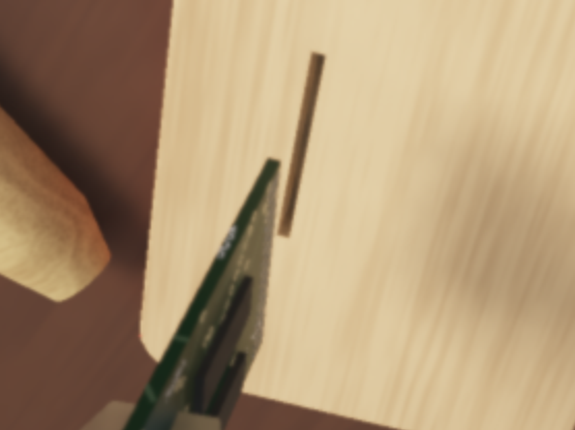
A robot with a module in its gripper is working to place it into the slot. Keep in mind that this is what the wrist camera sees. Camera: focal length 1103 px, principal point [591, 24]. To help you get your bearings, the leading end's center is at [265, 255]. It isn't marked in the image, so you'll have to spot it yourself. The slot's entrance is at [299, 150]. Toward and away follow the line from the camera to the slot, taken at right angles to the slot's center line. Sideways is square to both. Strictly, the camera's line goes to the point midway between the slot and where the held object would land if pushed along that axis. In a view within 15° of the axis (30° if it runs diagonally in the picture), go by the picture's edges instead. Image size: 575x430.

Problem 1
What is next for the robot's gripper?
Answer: Tilt the module's back end 2° right and 4° closer to the camera, pivoting on its leading end. Roll it 2° clockwise, as seen from its back end. Move the module 1.3 mm left and 1.2 mm farther from the camera. Then guide it straight in.

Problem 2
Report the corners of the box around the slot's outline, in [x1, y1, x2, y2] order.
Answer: [276, 50, 326, 238]

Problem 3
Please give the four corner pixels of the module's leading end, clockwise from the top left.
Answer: [268, 155], [282, 159], [263, 340], [251, 337]

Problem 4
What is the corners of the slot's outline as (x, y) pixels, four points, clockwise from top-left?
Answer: [311, 50], [326, 54], [289, 238], [276, 235]

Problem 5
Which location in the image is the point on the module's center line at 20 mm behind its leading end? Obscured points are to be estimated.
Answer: [198, 394]

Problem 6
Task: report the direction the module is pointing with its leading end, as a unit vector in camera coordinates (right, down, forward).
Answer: [0.12, -0.58, 0.81]

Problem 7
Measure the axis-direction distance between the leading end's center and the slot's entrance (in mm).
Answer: 20.7 mm

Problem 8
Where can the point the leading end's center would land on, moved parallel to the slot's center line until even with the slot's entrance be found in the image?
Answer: [311, 147]

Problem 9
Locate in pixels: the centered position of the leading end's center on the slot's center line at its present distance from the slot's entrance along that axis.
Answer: [252, 257]
